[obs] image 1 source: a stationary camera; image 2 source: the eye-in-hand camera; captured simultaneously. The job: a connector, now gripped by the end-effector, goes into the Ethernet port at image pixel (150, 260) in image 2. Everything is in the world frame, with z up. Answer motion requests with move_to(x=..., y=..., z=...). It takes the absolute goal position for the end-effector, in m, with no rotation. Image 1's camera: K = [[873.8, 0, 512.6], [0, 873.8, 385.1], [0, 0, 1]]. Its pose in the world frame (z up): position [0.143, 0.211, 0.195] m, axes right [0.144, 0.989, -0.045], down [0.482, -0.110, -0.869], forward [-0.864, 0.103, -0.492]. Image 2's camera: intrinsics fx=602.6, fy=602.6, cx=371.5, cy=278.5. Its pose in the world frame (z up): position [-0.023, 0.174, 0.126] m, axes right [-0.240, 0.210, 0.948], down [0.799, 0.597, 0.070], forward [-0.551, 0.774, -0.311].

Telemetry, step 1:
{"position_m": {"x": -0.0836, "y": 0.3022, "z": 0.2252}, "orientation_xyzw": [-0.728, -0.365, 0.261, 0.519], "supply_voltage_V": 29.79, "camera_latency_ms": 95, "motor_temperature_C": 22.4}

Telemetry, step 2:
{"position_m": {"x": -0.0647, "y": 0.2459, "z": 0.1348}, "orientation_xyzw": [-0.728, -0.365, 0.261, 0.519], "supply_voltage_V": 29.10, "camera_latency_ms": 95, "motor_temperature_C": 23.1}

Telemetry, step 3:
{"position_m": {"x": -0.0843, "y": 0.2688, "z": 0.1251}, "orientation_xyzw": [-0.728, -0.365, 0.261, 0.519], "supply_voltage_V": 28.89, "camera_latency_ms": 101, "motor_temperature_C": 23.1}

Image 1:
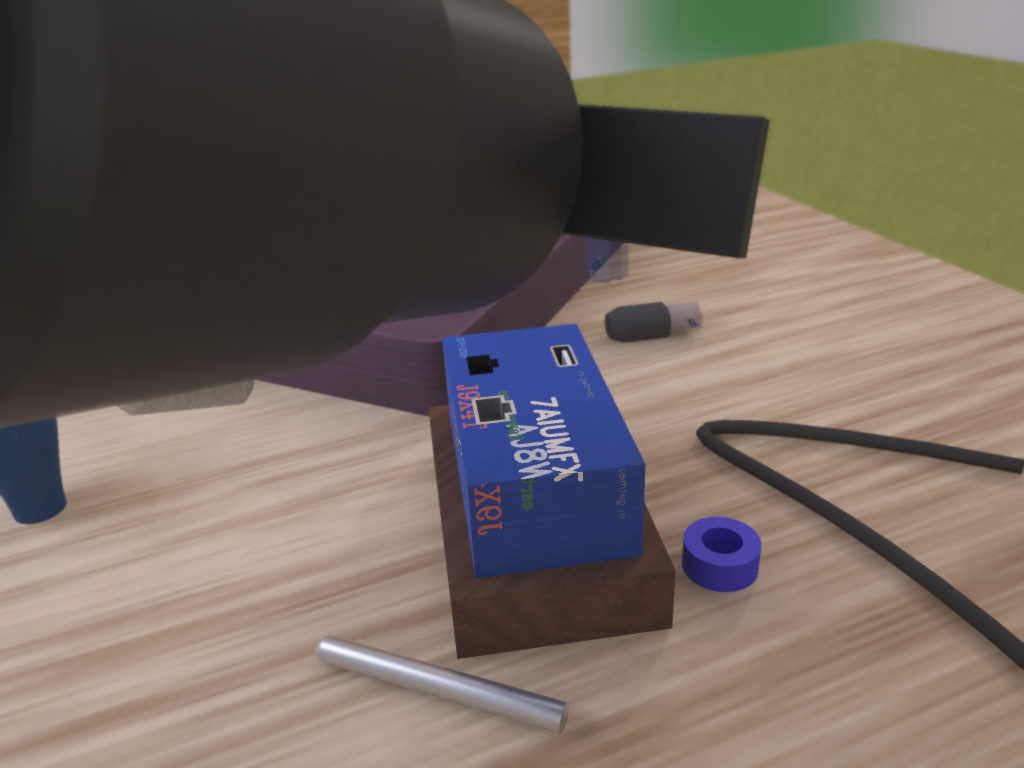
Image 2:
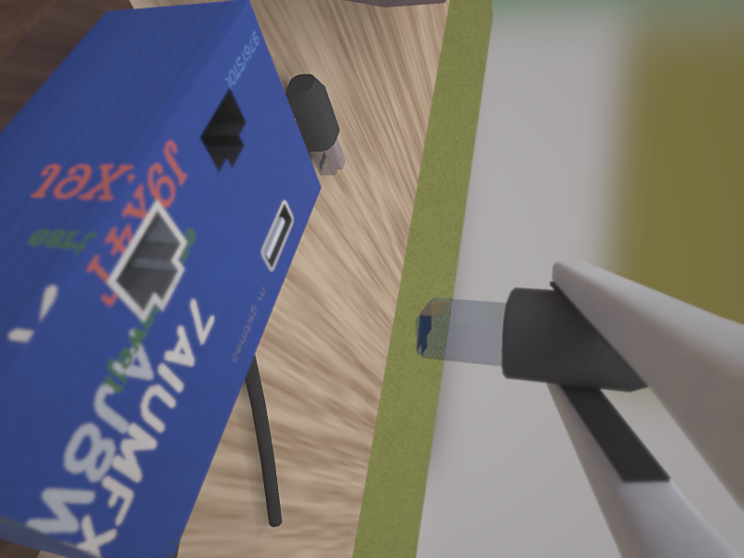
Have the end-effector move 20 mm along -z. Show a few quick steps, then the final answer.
Now at {"x": -0.0843, "y": 0.2688, "z": 0.1251}
Move by {"x": 0.0000, "y": 0.0000, "z": -0.0200}
x: -0.0843 + 0.0000 = -0.0843
y: 0.2688 + 0.0000 = 0.2688
z: 0.1251 - 0.0200 = 0.1051
Final answer: move_to(x=-0.0843, y=0.2688, z=0.1051)

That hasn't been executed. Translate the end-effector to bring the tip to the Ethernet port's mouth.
move_to(x=-0.0680, y=0.2323, z=0.0956)

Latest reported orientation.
[-0.728, -0.365, 0.261, 0.519]

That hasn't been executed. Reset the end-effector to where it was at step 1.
move_to(x=-0.0836, y=0.3022, z=0.2252)
